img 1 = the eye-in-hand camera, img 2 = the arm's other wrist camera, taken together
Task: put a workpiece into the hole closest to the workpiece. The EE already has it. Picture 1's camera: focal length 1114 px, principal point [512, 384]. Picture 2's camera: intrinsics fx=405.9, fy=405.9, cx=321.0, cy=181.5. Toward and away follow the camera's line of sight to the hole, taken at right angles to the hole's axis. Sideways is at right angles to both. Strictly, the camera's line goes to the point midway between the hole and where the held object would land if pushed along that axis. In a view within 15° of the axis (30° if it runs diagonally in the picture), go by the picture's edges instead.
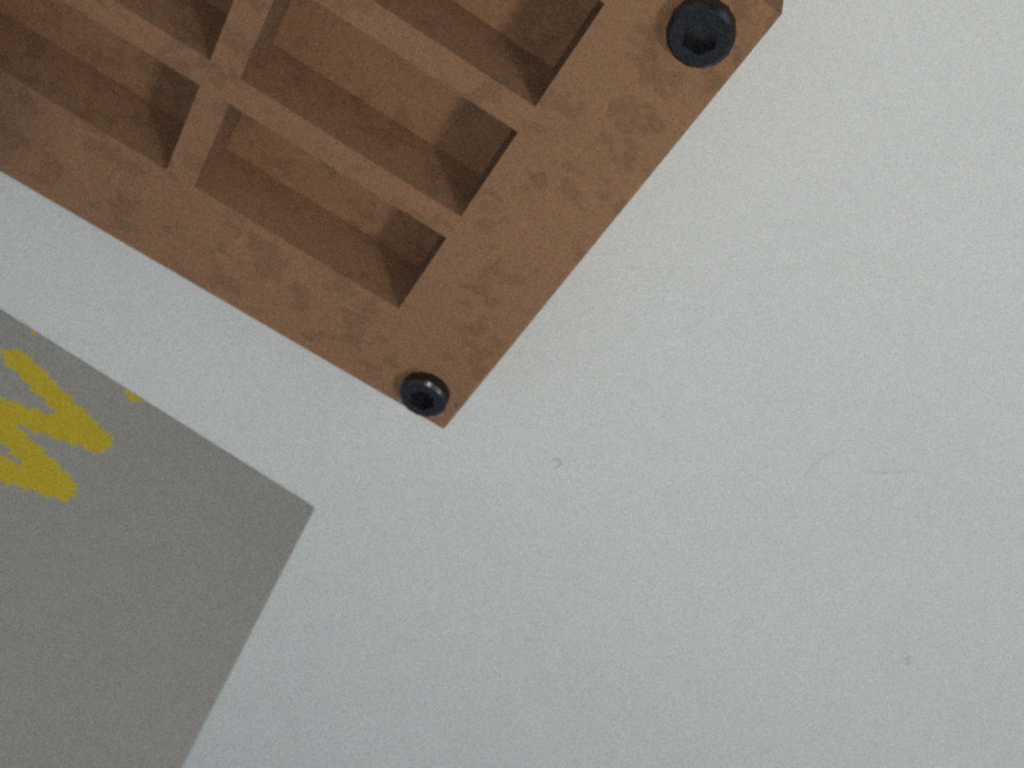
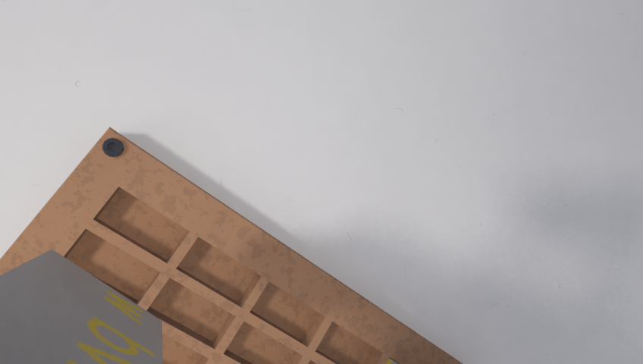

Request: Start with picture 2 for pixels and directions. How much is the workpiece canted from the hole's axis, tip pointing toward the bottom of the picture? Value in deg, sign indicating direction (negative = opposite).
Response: -1
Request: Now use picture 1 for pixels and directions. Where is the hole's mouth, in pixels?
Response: [376, 105]
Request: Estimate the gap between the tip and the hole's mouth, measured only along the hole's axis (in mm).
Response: 57
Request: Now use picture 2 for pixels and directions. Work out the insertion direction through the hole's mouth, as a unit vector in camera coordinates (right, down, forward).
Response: [-0.36, 0.04, 0.93]
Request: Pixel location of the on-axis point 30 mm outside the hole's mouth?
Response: [99, 284]
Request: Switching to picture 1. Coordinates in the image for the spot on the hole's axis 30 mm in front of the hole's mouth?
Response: [274, 254]
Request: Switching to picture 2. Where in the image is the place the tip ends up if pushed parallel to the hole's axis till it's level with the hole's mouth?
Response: [115, 270]
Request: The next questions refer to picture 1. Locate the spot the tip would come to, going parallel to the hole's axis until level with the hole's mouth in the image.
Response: [363, 96]
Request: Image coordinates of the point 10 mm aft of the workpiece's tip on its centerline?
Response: [43, 541]
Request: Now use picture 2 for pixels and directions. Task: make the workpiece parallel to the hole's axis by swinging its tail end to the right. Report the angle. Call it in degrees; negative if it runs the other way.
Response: 0
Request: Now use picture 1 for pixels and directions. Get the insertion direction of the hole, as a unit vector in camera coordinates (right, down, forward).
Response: [0.23, -0.65, 0.73]
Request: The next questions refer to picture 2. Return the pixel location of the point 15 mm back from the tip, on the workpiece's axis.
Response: [75, 332]
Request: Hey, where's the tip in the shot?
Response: [88, 311]
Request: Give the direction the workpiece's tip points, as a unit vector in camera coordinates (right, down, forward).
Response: [-0.37, 0.03, 0.93]
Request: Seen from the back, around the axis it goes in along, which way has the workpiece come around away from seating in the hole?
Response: Clockwise
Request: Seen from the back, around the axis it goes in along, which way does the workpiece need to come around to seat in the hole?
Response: Counterclockwise
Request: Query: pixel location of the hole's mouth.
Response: [111, 268]
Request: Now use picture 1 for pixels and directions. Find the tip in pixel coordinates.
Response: [115, 444]
